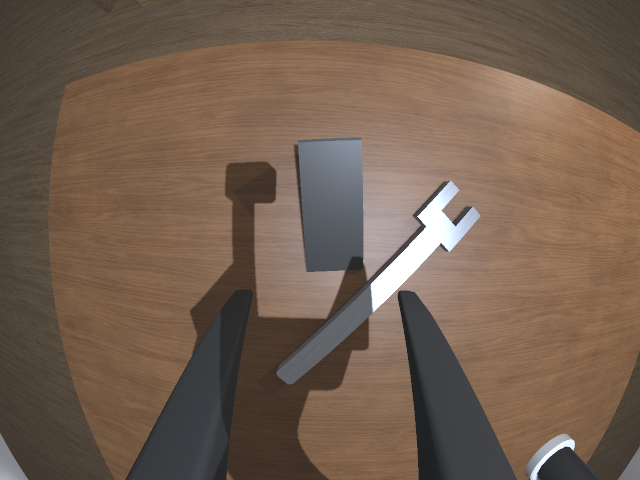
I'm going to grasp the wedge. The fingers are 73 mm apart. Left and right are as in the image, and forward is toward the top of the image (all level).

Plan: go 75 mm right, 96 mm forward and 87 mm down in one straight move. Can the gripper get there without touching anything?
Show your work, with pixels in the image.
Path of the gripper's tip: [325, 294] to [417, 146]
Height above the table: 97 mm to 10 mm
After 123 mm, a finger hits the wedge at [353, 162].
Answer: No
